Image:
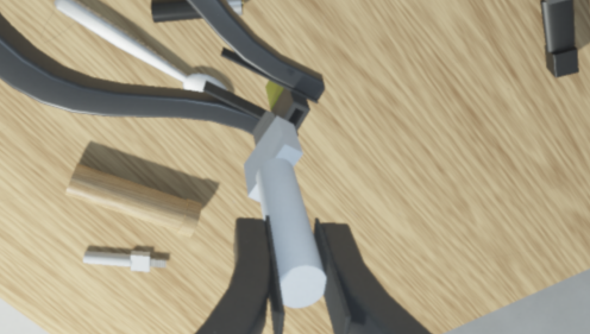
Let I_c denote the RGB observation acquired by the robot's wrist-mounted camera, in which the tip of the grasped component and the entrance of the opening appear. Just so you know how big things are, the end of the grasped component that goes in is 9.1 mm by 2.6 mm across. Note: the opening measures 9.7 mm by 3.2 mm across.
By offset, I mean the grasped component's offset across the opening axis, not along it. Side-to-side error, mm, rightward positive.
-10 mm

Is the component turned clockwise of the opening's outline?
Yes.

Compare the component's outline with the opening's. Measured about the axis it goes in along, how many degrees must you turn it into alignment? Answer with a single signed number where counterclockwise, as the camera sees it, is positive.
+4 degrees

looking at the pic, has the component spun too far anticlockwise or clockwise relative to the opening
clockwise

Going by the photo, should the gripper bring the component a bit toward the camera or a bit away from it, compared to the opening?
A bit away from the camera, 2 mm.

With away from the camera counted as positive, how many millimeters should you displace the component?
2 mm

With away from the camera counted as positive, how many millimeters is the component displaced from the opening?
-2 mm

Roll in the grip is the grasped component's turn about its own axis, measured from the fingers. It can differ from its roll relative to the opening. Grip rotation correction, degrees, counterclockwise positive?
+27°

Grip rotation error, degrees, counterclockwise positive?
-27°
